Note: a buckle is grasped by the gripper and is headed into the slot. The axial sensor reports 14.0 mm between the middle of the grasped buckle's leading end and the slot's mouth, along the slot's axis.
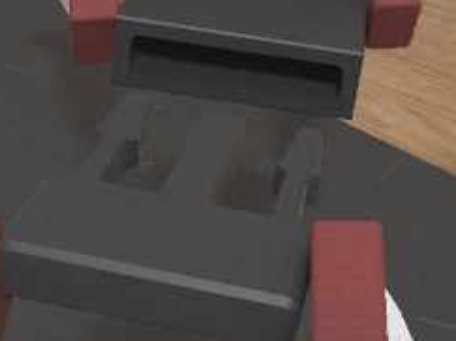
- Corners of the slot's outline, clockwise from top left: (131, 34), (344, 66), (338, 104), (128, 72)
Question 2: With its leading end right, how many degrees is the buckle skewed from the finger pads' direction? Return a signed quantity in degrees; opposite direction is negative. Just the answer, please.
8
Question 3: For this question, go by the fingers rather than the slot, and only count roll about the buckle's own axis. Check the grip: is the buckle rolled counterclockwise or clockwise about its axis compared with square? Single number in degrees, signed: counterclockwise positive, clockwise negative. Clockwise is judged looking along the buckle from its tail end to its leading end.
-8
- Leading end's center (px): (224, 127)
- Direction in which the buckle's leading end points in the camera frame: [0.14, -0.45, 0.88]
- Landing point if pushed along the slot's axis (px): (232, 89)
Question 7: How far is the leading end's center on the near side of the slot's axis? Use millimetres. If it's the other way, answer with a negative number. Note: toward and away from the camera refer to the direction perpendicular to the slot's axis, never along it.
-4
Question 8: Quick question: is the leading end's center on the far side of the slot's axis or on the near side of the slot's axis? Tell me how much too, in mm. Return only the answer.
Far side, 4 mm
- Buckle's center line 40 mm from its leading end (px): (161, 259)
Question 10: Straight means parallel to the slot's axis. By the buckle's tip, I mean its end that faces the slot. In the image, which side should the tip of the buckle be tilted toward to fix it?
Left
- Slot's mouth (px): (235, 69)
